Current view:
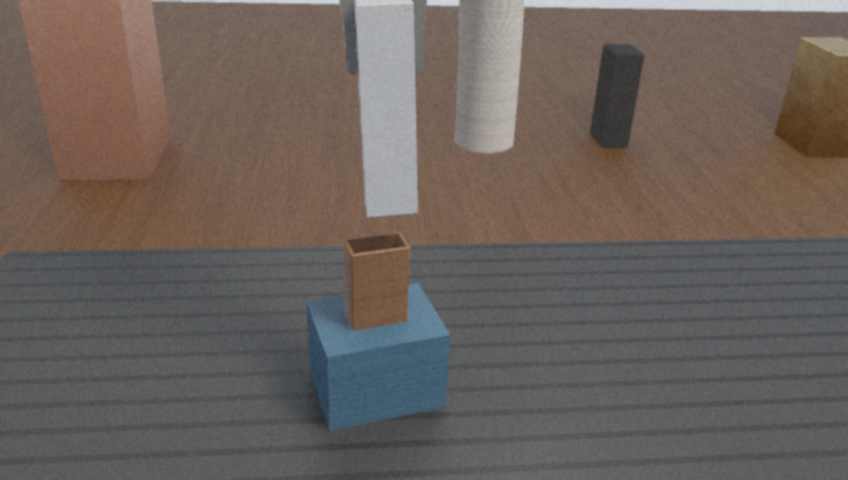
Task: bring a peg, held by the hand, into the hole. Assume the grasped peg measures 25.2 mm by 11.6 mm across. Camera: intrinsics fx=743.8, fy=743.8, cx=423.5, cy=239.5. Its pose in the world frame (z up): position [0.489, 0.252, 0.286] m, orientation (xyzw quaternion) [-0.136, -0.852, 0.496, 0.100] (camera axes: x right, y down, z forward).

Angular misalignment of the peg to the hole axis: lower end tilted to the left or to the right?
Right
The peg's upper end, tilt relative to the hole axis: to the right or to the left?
Left
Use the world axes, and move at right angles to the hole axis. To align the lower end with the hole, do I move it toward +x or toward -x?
+x
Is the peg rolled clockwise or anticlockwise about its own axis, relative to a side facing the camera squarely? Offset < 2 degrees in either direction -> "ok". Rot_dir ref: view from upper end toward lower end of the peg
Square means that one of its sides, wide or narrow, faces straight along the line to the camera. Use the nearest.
Anticlockwise
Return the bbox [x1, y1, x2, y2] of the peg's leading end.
[367, 205, 415, 217]
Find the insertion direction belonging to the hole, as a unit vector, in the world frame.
[0.00, 0.00, -1.00]
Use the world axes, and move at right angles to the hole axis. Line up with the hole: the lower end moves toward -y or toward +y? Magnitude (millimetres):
2 mm -y
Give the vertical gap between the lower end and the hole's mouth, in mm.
19
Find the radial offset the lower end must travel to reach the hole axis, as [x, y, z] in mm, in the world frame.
[7.1, -2.0, 0.0]
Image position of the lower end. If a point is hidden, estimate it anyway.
(391, 211)
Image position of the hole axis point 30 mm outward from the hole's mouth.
(376, 190)
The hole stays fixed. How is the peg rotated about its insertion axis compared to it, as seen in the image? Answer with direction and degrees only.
clockwise 10 degrees
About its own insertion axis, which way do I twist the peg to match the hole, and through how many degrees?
Counterclockwise, through 10 degrees.
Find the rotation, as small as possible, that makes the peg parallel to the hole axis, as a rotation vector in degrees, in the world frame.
[-2, -2, 0]
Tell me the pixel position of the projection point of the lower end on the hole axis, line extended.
(376, 211)
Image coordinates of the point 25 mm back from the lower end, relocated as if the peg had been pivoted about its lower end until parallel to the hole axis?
(392, 165)
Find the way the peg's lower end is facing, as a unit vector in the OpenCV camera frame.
[0.01, 0.88, 0.47]
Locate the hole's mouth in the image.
(376, 243)
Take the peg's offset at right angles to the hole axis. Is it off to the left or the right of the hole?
right
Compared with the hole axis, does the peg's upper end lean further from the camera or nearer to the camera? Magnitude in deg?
1 degree further
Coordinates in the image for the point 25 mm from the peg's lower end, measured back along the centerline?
(389, 165)
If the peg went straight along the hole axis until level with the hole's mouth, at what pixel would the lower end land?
(390, 243)
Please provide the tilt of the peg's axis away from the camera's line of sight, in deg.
64
